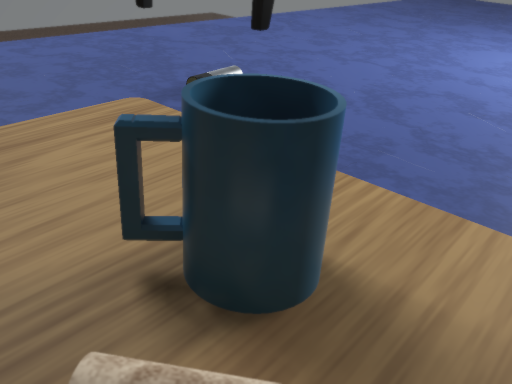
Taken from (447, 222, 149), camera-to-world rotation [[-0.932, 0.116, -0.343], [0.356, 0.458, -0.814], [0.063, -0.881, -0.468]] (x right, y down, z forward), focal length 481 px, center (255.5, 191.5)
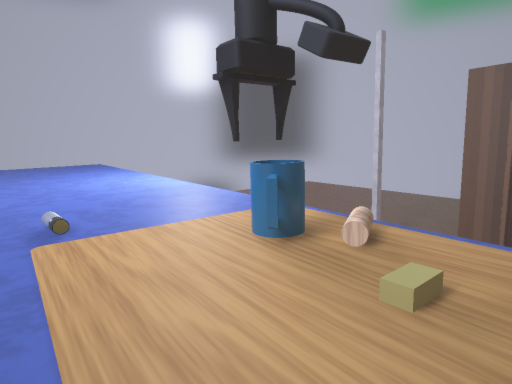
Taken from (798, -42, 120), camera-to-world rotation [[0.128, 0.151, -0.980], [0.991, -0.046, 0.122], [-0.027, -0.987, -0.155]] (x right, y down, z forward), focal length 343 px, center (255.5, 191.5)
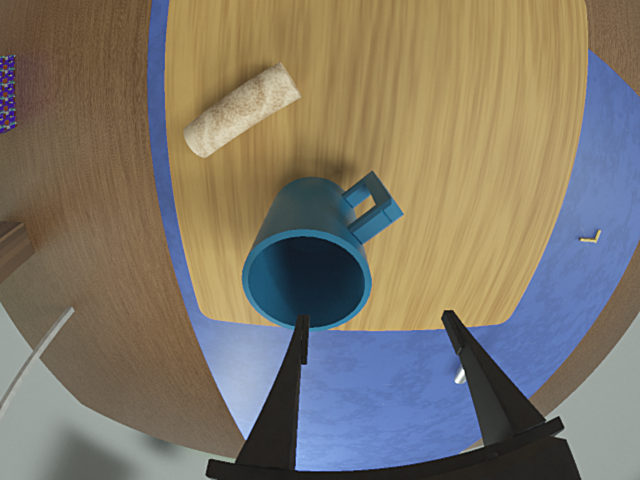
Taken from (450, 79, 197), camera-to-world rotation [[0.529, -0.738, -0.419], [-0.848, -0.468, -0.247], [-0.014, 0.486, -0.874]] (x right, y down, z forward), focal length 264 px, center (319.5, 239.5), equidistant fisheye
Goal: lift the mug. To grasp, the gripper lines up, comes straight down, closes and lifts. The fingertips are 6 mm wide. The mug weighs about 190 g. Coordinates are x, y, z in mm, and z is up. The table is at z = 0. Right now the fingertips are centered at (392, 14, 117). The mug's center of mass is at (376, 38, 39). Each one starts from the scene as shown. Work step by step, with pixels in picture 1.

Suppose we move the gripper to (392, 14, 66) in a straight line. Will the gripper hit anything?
Path of the gripper's tip: (197, 17) to (196, 129)
Height above the table: 117 mm to 66 mm
Nothing is in the way.
Answer: No

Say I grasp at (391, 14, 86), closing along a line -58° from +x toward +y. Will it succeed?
Open fingertips: (152, 76) and (252, 105)
Their height above the table: 86 mm
Way in: clear.
The fingers overlap it by 4 mm from their tips.
Width at the pads: 3 mm
Once gripped, the pads press on it head-on.
Weight: about 190 g
Center of mass: (243, 199), 28 mm horizontally from the middle of where it's gripped
The pads can hold that.
Answer: Yes.
